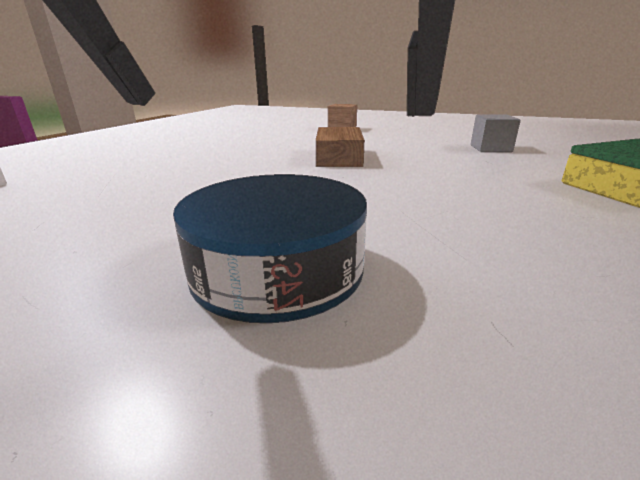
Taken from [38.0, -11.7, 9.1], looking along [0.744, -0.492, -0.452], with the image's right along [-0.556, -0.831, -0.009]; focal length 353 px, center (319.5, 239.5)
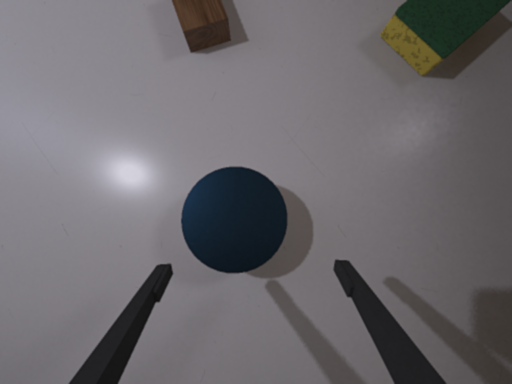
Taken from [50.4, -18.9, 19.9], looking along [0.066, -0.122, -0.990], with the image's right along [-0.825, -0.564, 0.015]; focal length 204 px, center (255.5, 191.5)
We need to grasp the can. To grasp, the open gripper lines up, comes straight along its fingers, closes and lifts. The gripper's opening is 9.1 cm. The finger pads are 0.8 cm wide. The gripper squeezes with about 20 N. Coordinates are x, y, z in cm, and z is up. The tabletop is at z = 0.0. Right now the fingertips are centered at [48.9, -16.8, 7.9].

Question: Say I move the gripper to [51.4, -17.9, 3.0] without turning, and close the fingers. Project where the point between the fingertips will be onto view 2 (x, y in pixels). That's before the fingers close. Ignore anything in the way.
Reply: [235, 224]

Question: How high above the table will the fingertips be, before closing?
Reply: 3.0 cm

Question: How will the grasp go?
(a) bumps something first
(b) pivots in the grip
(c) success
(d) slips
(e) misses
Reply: c

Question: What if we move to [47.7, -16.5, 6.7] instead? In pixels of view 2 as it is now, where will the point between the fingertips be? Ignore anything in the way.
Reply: [266, 278]

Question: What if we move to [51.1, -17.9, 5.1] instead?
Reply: [237, 227]

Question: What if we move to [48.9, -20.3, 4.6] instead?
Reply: [279, 216]

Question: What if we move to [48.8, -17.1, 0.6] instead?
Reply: [256, 247]

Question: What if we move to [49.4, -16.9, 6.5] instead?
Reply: [248, 256]

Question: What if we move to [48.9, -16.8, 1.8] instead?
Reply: [253, 250]

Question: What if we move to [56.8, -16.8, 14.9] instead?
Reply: [0, 146]
